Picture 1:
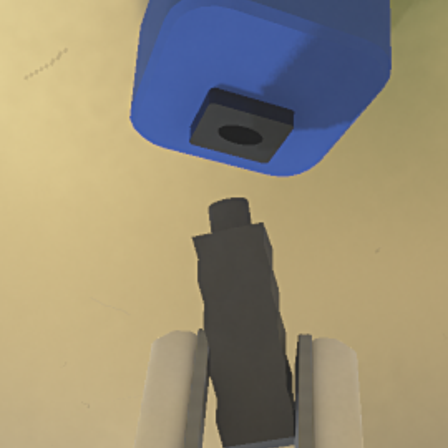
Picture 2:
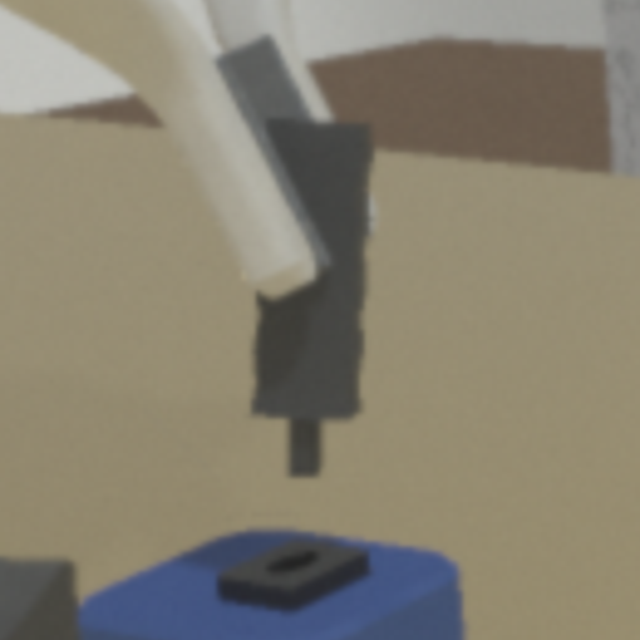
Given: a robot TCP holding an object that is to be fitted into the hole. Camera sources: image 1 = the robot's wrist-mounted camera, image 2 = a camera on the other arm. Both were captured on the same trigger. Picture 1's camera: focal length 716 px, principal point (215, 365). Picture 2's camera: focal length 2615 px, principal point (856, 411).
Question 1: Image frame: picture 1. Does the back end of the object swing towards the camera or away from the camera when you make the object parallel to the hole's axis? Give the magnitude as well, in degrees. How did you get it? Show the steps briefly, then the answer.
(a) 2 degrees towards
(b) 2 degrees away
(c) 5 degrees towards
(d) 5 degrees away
If it were straight, the object would be seen about 59° from end-on
It's seen about 64° from end-on
Its back end leans 64 - 59 = 5° away from the camera, so its tip points towards the camera
Answer: c
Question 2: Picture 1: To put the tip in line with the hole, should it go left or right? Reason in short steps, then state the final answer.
Tip at (227, 203), hole at (240, 135)
Gap along the axis ≈ 8.8 mm
Pushed straight in, it lands at (231, 145)
Its miss has a component of 8.3 px left
Scale that way ≈ 7.63 px/mm
Offset = 8.3 / 7.63 = 1.1 mm
Answer: Right
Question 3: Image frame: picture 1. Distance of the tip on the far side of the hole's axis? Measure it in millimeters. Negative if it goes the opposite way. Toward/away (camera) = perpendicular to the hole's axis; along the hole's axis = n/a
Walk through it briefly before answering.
Picture 1: tip at (227, 203), hole at (240, 135)
Picture 2: tip at (303, 474), hole at (293, 562)
Let g be the gap along the axis, d the offset away from picture 1's camera, and s the offset to the right in picture 1
s ≈ -1.1 mm
In picture 1 it looks 8.4 mm out along the axis: 0.81 g + 0.59 d = 8.4
In picture 2 it looks 1.7 mm across the axis (right is positive): 0.92 d + 0.38 s = 1.7
Solving: g = 8.7 mm, d = 2.3 mm
Answer: 2.3
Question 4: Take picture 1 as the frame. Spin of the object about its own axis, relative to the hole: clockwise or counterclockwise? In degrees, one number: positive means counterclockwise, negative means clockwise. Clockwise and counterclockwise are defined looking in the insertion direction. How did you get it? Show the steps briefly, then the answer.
Across its tip, its midline runs from (208, 207) to (247, 199)
Matched to the hole, that would run from (208, 202) to (246, 204)
So it's rolled about 32° counterclockwise
Answer: 32
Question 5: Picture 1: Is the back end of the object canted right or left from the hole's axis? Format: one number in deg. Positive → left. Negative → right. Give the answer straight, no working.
-11
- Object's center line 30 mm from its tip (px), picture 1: (261, 432)
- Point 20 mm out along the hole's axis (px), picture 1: (232, 275)
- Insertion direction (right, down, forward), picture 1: [0.06, -0.95, 0.32]
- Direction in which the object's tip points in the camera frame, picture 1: [-0.13, -0.96, 0.24]
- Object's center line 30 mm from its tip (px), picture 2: (319, 138)
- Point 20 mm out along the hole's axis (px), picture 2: (271, 350)
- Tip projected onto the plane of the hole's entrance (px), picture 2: (313, 567)
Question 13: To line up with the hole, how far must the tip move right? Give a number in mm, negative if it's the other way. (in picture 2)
-1.7
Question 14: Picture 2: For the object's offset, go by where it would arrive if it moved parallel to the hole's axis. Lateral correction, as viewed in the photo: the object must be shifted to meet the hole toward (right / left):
Left
